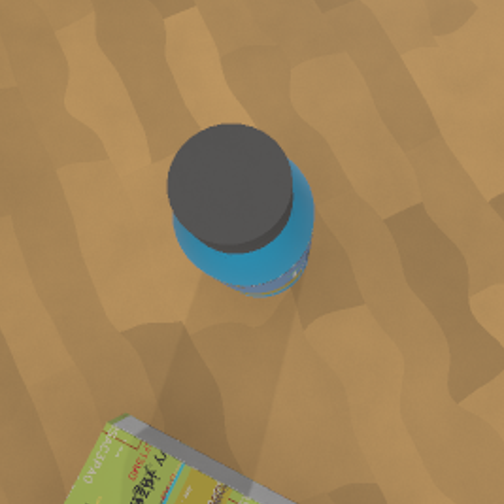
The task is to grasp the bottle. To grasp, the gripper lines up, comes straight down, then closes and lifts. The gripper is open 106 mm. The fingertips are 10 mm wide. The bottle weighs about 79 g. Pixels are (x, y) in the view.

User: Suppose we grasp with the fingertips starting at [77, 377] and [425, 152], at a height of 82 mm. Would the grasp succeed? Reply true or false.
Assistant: false
